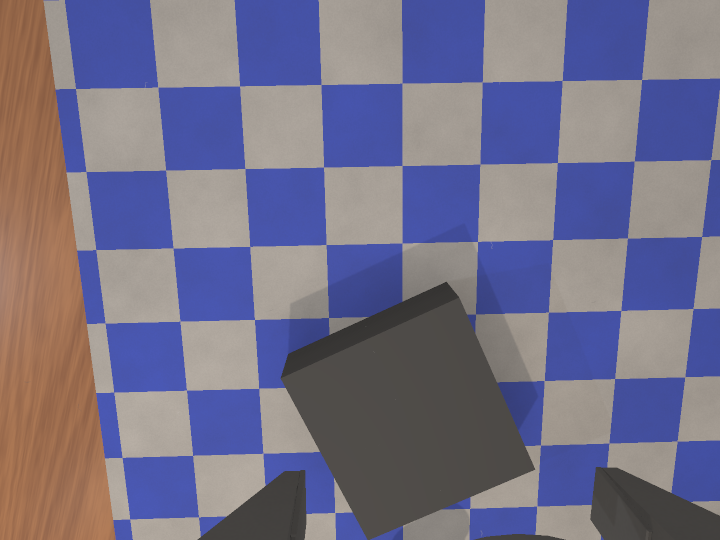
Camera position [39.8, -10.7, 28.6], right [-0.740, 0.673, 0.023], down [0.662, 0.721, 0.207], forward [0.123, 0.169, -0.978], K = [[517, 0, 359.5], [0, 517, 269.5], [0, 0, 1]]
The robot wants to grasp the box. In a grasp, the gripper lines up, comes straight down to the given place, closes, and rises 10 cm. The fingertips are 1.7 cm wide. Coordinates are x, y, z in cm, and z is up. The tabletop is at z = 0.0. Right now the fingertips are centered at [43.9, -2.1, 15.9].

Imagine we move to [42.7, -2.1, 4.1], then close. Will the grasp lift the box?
No

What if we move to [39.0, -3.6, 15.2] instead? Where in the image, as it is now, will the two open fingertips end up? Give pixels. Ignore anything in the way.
[401, 337] and [690, 336]

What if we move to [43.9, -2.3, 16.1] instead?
[302, 497] and [592, 493]
